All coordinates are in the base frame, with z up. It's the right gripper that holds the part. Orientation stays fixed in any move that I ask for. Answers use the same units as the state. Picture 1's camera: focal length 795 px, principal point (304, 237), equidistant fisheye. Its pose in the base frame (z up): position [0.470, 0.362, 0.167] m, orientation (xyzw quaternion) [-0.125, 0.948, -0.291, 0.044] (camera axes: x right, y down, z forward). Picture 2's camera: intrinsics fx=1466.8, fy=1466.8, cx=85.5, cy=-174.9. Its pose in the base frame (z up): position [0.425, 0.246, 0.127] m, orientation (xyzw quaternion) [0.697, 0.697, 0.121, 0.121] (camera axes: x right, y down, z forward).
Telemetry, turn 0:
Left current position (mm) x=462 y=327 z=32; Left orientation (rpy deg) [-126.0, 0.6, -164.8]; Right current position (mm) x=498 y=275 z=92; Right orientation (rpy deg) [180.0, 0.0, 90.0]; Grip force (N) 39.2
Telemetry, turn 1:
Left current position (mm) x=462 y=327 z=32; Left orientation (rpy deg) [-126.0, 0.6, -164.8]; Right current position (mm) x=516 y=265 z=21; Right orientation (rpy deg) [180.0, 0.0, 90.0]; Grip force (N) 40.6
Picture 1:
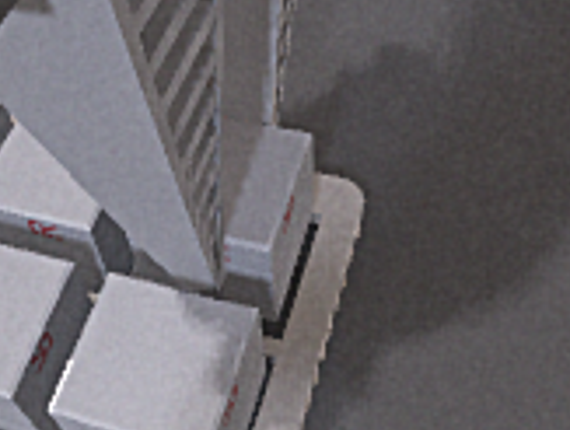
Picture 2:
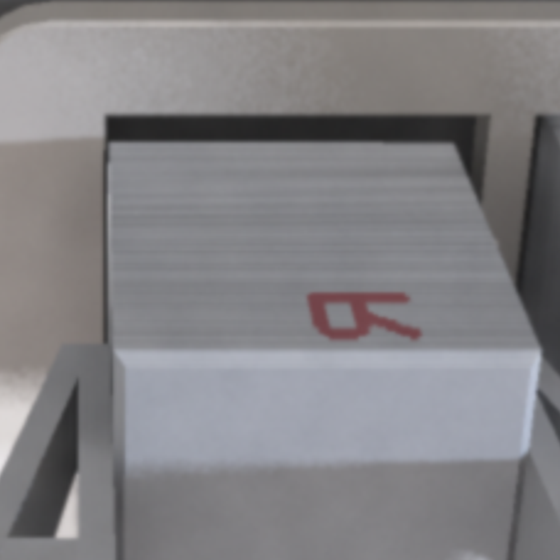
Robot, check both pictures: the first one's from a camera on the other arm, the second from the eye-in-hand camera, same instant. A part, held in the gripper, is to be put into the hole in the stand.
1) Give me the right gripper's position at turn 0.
x=498 y=275 z=92
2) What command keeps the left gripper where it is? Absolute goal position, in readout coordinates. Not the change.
x=462 y=327 z=32
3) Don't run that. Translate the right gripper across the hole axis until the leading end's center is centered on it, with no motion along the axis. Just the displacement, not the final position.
x=0 y=2 z=0
